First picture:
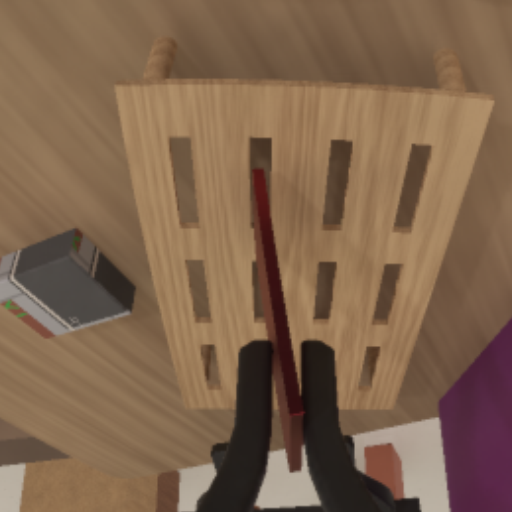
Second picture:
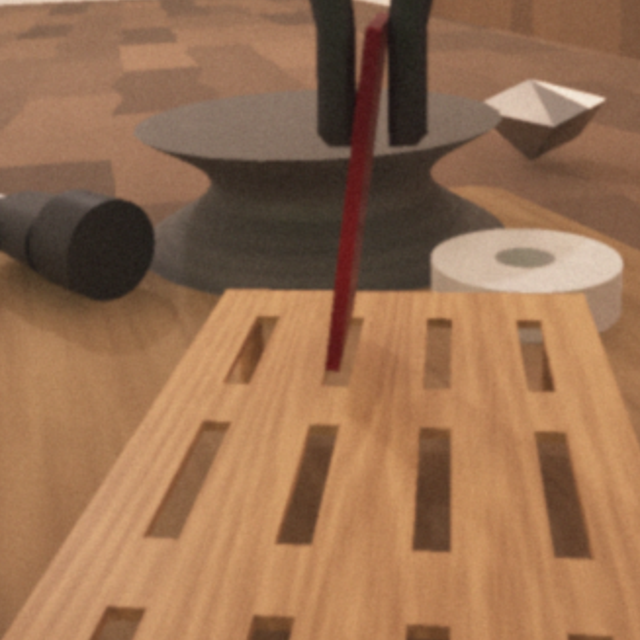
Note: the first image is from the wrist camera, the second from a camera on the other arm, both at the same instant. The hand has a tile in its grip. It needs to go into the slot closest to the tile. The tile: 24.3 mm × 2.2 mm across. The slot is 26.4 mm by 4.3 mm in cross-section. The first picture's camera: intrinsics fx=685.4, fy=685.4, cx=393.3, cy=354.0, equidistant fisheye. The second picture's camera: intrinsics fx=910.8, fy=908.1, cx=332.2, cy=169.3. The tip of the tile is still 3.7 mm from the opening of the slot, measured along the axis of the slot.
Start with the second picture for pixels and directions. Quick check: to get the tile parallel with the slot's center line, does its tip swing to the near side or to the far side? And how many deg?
near side, 1 degree

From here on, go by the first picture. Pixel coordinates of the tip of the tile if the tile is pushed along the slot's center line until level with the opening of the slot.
(259, 197)

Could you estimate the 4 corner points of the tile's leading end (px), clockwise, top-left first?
(251, 168), (263, 167), (265, 247), (254, 248)

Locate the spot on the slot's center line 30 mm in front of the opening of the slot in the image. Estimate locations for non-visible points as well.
(253, 308)

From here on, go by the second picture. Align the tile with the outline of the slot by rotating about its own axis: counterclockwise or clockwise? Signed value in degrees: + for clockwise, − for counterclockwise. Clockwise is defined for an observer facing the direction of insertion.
+1

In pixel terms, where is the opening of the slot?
(344, 348)

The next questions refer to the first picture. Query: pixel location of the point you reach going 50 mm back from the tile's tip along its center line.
(294, 438)

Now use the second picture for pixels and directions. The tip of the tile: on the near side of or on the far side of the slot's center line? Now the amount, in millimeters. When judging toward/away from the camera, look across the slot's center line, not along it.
near side, 3.3 mm

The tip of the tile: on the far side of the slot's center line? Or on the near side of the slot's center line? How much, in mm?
near side, 3.3 mm

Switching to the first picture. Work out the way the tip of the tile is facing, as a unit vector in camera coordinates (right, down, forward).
[-0.22, -0.86, 0.47]

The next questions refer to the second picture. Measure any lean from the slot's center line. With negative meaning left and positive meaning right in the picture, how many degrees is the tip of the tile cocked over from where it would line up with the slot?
-8°

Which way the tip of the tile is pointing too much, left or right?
It points too much to the left.

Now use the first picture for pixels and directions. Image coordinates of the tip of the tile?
(258, 210)

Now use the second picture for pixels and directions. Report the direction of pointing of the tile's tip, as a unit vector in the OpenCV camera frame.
[-0.11, 0.96, 0.26]

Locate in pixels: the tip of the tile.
(340, 337)

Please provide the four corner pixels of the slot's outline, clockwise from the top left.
(341, 316), (364, 317), (348, 387), (320, 386)

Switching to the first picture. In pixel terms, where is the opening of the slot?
(260, 186)

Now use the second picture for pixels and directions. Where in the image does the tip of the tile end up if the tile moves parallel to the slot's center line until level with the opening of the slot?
(341, 357)

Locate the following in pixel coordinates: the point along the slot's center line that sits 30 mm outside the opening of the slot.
(337, 175)
